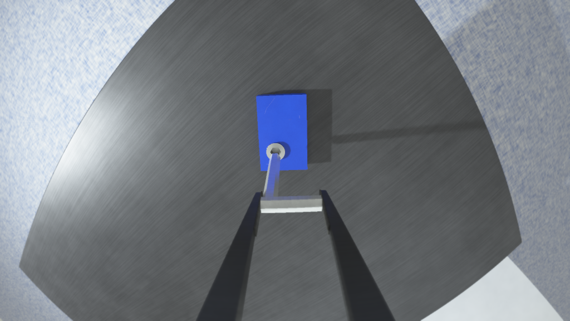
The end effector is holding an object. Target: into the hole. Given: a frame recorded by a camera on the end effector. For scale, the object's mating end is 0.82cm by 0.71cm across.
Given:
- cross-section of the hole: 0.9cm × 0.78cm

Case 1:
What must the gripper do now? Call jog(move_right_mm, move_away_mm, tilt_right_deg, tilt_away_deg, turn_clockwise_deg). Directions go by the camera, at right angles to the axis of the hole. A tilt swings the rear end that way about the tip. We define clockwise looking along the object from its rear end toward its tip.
jog(-0.2, -0.1, 0, 0, 0)
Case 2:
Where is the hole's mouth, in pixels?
(275, 152)
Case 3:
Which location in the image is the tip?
(275, 157)
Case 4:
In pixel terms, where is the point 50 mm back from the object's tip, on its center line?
(271, 184)
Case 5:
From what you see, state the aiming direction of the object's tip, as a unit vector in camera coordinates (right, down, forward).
[0.01, -0.33, 0.94]
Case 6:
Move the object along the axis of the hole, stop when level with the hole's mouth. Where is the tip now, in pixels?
(275, 152)
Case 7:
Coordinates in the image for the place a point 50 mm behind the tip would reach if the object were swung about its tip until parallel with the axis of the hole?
(271, 184)
